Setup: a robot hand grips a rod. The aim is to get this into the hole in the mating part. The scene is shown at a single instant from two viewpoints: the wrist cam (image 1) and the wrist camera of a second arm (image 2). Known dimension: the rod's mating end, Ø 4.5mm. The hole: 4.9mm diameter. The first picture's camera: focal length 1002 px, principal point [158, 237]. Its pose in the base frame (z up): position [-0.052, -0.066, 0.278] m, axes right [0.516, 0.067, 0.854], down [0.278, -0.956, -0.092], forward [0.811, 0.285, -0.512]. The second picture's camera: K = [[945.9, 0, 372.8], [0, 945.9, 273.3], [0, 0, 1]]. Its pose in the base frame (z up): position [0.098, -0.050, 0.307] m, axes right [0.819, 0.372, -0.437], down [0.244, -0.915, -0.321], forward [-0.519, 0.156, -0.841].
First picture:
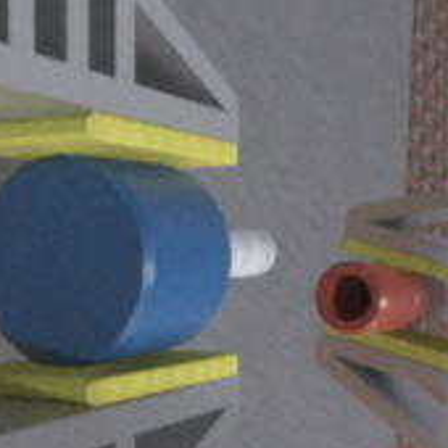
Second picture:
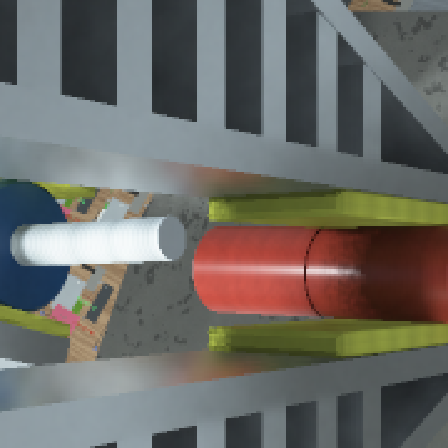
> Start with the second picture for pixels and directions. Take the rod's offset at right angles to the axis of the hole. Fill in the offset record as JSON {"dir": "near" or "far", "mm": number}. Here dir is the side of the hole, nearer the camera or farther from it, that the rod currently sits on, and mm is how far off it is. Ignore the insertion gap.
{"dir": "far", "mm": 6.8}
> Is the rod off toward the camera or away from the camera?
away from the camera
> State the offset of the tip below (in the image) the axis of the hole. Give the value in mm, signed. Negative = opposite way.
-2.8
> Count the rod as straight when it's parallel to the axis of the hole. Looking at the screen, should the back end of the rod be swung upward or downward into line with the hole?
upward
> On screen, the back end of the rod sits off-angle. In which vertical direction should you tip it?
Up
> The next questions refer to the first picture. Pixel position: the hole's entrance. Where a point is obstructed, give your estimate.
[348, 297]
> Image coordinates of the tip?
[253, 251]
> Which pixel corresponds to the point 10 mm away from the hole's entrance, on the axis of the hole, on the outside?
[312, 299]
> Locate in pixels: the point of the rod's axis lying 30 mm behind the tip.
[76, 260]
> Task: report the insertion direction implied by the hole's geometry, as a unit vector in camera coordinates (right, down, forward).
[0.50, 0.04, 0.86]
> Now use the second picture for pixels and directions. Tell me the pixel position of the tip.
[172, 238]
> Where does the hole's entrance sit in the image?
[216, 269]
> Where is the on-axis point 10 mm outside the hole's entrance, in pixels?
[129, 266]
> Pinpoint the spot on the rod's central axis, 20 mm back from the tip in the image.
[25, 245]
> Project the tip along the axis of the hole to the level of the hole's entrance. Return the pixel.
[259, 239]
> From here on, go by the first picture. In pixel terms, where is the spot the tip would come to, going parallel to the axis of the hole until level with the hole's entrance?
[294, 254]
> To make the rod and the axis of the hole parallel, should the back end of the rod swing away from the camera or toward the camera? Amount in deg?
0 degrees
